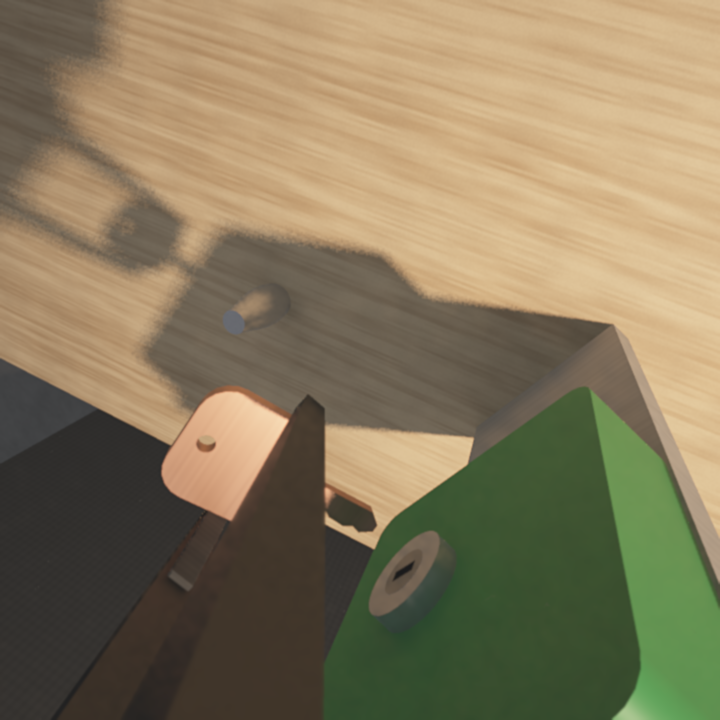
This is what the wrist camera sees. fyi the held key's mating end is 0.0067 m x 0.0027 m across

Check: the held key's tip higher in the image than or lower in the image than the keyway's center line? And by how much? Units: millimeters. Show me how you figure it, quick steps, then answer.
Tip at [374, 525], keyway at [403, 571]
Gap along the axis ≈ 12.4 mm
Pushed straight in, it lands at [411, 560]
Its miss has a component of 12.4 px toward the top of the picture
Scale that way ≈ 4.32 px/mm
Offset = 12.4 / 4.32 = 2.9 mm
So: 2.9 mm higher

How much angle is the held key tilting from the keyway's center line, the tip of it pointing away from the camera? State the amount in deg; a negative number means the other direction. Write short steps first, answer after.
If it were straight, the held key would be seen about 75° from end-on
It's seen about 60° from end-on
Its back end leans 75 - 60 = 15° nearer to the camera, so its tip points further from the camera
So: 15

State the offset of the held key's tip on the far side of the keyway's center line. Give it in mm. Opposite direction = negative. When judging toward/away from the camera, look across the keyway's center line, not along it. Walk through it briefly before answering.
Tip at [374, 525], keyway at [403, 571]
Gap along the axis ≈ 12.4 mm
Pushed straight in, it lands at [411, 560]
Its miss has a component of 0.8 px further from the camera
Scale that way ≈ 1.55 px/mm
Offset = 0.8 / 1.55 = 0.5 mm
So: 0.5

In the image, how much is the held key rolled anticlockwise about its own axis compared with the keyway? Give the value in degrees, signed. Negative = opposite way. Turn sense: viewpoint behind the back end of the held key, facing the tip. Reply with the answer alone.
23

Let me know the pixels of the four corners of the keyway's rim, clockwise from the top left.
[395, 572], [415, 559], [412, 570], [392, 582]

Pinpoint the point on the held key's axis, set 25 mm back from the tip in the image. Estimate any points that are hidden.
[286, 480]

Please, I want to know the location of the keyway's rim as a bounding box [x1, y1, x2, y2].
[392, 559, 415, 582]

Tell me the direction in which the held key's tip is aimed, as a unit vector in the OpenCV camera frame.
[0.80, 0.51, 0.32]
